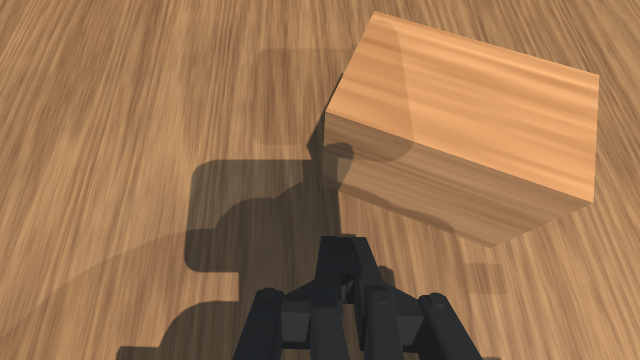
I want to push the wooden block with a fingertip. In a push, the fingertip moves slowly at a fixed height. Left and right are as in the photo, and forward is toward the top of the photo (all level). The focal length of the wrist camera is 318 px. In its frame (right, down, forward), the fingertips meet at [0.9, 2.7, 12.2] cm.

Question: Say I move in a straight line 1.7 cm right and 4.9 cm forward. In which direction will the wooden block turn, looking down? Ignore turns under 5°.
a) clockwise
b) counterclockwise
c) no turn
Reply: a
